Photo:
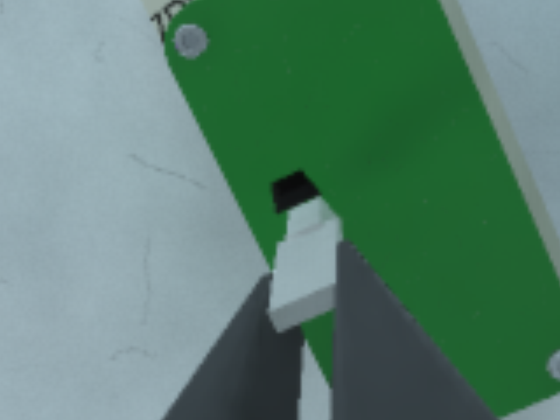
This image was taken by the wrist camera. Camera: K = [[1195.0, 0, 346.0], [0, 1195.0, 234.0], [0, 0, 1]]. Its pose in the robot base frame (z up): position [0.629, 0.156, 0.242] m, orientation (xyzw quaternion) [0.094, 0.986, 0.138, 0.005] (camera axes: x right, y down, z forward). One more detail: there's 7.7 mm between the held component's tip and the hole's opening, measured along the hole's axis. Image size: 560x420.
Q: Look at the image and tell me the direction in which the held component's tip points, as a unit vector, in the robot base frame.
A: [0.00, 0.00, -1.00]

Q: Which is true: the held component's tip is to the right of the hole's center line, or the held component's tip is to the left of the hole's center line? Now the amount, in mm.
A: Right, 3.4 mm

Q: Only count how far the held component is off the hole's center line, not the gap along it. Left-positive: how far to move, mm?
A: 3.4 mm

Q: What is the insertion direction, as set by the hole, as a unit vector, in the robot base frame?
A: [0.00, 0.00, -1.00]

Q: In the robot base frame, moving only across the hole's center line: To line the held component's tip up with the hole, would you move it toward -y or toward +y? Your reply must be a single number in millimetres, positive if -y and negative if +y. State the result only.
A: 3.3

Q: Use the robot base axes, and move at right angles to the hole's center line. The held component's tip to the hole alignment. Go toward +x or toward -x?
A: +x

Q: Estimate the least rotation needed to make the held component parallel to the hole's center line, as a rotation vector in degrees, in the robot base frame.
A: [0, 0, 0]

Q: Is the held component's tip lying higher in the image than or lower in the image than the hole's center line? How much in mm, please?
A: Lower, 2.7 mm

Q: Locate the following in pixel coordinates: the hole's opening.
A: (292, 190)

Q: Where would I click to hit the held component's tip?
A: (311, 216)

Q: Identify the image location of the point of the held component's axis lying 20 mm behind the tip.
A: (309, 250)

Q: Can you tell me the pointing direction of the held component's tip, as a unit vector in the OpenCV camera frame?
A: [-0.02, -0.27, 0.96]

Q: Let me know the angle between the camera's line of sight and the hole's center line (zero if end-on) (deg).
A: 13.9°

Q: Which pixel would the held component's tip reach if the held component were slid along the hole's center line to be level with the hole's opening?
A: (312, 205)
